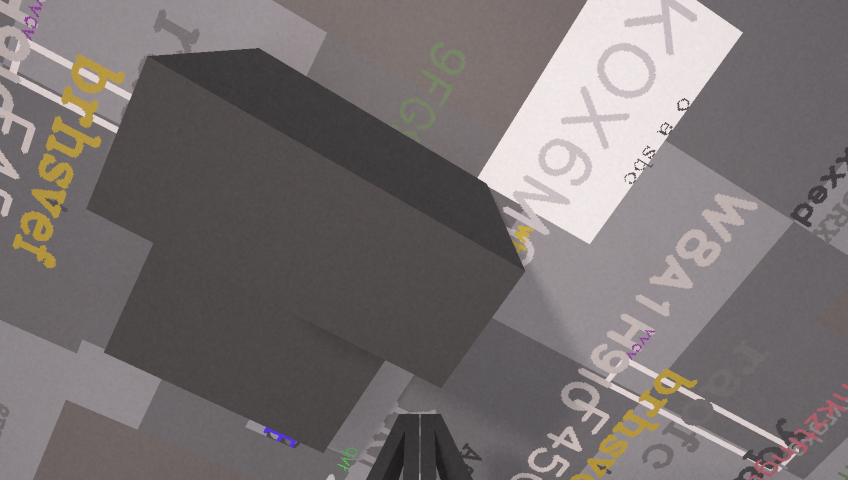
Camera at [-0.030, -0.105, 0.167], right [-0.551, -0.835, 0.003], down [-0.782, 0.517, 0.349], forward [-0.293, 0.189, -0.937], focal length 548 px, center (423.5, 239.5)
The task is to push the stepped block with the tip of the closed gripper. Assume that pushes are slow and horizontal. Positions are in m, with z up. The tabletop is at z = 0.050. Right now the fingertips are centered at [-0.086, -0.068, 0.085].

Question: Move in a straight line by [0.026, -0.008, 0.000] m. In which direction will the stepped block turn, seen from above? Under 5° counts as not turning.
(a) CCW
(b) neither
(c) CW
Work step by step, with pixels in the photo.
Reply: The push goes from [419, 425] to [372, 297].
In the photo, it goes mostly up.
The center of mass is at [309, 240]. Projected to the push's height, it's at [289, 278].
The push's line passes right of the center of mass.
Pushing up, right of the center of mass, turns it counterclockwise.
Answer: a

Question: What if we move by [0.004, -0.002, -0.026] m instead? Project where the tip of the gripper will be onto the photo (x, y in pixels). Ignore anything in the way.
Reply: [418, 332]

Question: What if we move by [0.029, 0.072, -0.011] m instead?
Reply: [61, 453]

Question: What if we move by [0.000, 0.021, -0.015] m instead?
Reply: [341, 422]
